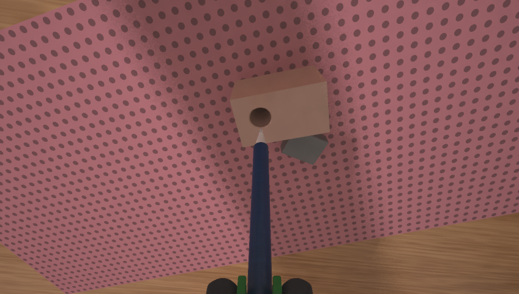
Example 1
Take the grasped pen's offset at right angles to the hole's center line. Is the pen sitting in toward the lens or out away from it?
out
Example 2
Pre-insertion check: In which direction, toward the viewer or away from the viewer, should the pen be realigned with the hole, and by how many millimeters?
Toward the viewer, 3.0 mm
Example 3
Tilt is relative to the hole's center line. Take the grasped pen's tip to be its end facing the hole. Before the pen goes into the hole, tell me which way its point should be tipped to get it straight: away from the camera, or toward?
Away
